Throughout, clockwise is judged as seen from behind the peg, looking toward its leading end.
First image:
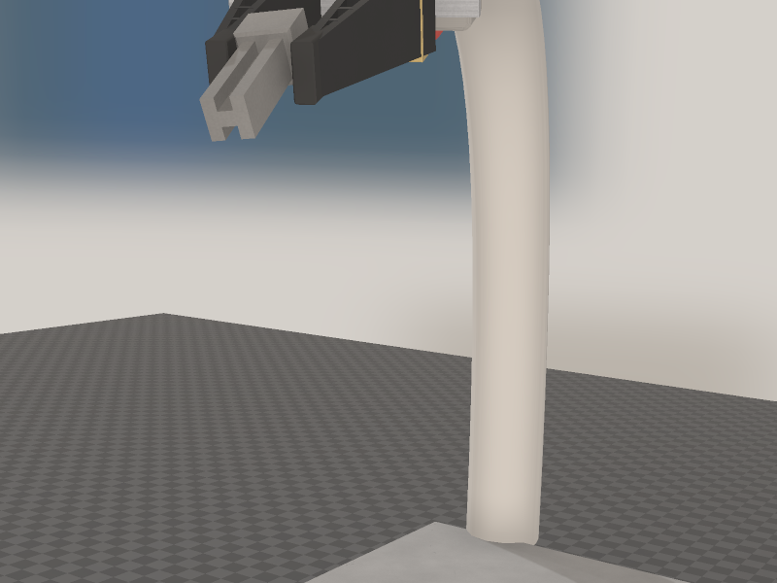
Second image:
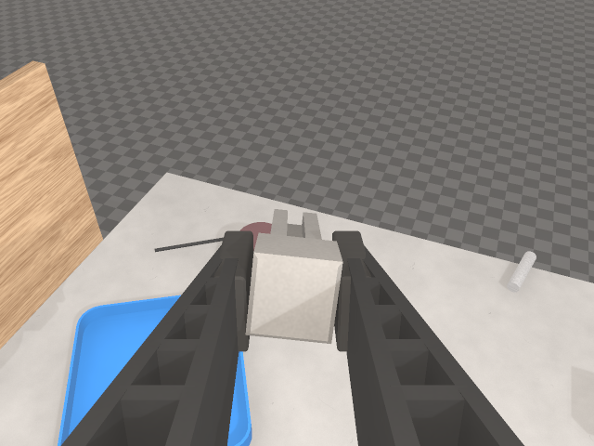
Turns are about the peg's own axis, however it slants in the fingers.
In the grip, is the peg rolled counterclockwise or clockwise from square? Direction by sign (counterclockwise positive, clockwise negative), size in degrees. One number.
-6

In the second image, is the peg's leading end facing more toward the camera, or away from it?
Away

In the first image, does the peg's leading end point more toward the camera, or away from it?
Toward
